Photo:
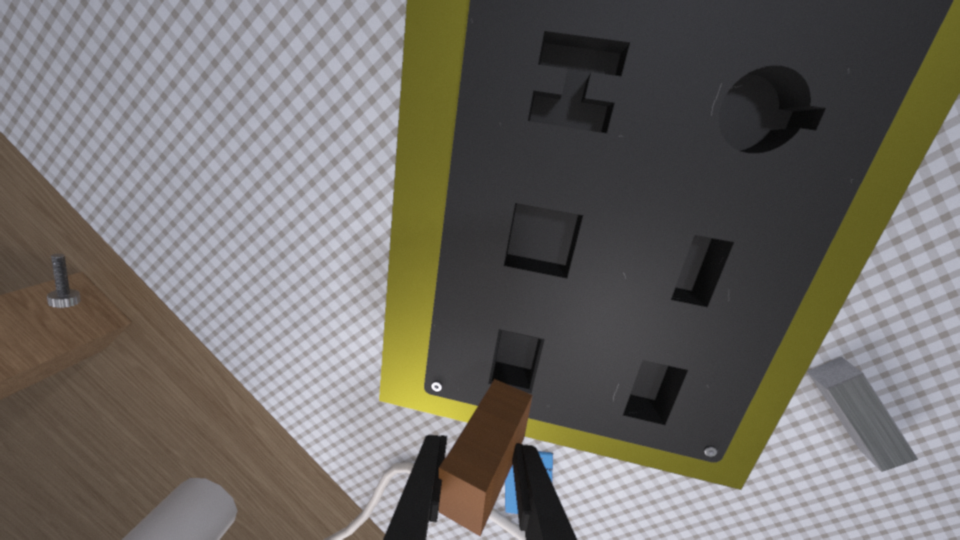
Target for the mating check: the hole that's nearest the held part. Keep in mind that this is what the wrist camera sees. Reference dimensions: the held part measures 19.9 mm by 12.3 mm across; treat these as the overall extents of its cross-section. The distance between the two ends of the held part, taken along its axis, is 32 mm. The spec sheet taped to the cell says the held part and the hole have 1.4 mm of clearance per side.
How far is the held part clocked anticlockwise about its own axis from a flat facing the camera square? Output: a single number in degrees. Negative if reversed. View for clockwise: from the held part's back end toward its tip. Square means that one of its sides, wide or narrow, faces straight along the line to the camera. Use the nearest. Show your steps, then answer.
Across its tip, its midline runs from (491, 401) to (528, 417)
Square to the camera, that would run from (492, 399) to (527, 420)
So it's rolled about 13° anticlockwise
Answer: 13
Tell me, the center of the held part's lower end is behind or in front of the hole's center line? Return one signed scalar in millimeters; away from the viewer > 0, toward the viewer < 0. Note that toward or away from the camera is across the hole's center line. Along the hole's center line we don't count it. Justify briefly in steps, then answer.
Tip at (509, 409), hole at (515, 362)
Gap along the axis ≈ 26.5 mm
Pushed straight in, it lands at (516, 362)
Its miss has a component of 0.0 px away from the viewer
Scale that way ≈ 2.27 px/mm
Offset = 0.0 / 2.27 = 0.0 mm
Answer: 0.0
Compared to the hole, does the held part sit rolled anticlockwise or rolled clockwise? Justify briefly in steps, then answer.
Across its tip, its midline runs from (491, 401) to (528, 417)
Matched to the hole, that would run from (492, 401) to (528, 418)
So it's rolled about 2° anticlockwise
Answer: Anticlockwise
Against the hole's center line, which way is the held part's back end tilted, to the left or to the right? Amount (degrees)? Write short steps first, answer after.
Tip at (509, 409)
30 mm back along its center line: (464, 496)
If it were straight, that would be at (498, 494)
The difference has a component of 34.4 px to the left
At about 4.12 px/mm, that's 34.4 / 4.12 = 8.3 mm
Its back end leans asin(8.3 / 30) = 16° that way, so its tip points to the right
Answer: Left, 16°
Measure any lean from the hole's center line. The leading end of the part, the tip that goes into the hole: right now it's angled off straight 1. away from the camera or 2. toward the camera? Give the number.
2
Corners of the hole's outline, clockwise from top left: (500, 331), (541, 340), (529, 391), (491, 382)
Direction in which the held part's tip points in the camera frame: [0.44, -0.43, 0.79]
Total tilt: 19°
